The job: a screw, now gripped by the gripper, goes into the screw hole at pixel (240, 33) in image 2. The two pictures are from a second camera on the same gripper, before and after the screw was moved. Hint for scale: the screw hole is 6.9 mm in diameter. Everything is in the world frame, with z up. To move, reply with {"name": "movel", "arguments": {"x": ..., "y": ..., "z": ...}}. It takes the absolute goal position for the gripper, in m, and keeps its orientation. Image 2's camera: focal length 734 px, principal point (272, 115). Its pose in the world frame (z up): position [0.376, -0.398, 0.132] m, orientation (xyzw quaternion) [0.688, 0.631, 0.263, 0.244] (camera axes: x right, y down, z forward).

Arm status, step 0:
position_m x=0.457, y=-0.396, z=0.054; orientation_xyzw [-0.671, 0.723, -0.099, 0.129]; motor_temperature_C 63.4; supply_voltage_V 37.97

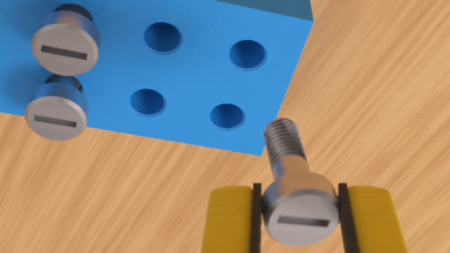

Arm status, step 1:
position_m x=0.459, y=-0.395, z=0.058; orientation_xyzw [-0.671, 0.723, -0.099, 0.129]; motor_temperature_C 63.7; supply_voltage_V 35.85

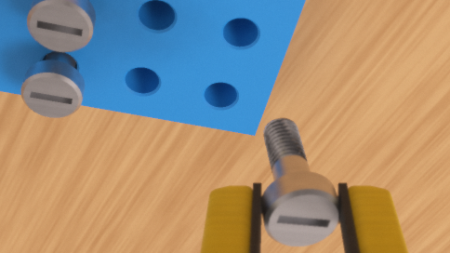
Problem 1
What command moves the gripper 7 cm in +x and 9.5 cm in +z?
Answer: {"name": "movel", "arguments": {"x": 0.529, "y": -0.395, "z": 0.153}}
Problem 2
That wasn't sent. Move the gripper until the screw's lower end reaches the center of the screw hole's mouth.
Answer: {"name": "movel", "arguments": {"x": 0.459, "y": -0.401, "z": 0.030}}
